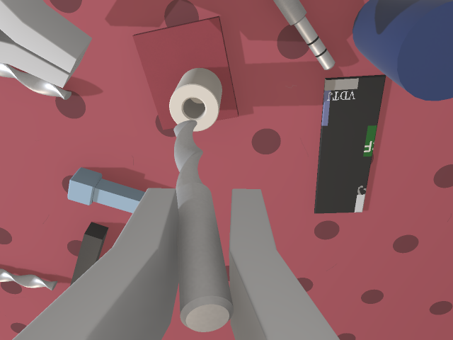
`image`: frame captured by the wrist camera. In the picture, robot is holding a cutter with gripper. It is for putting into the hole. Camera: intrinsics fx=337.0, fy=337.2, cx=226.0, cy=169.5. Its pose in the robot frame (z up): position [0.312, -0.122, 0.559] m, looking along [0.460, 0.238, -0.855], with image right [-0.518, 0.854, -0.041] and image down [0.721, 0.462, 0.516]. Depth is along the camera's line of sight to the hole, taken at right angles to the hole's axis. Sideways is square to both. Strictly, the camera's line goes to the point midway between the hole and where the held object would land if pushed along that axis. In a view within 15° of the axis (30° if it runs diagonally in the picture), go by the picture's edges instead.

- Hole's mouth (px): [194, 108]
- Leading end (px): [185, 126]
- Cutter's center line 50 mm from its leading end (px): [194, 200]
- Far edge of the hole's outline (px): [190, 118]
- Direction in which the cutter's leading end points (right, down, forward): [-0.15, -0.52, 0.84]
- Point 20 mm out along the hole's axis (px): [188, 125]
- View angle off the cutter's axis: 23.9°
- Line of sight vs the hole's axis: 22.2°
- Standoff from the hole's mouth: 27.7 mm
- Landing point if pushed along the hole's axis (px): [194, 102]

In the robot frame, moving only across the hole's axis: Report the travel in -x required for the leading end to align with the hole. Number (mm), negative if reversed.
-2.8

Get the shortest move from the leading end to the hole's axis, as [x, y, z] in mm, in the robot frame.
[2.8, 1.5, 0.0]

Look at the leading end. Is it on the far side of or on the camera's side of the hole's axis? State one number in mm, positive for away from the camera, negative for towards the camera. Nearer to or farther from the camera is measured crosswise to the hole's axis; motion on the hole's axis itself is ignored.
-3.0

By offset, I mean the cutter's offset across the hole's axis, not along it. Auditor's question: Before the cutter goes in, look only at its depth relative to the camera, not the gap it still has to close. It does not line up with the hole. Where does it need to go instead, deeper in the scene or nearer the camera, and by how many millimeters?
Deeper in the scene, 3.0 mm

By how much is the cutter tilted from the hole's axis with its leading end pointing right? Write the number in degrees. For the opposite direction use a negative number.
-10.3
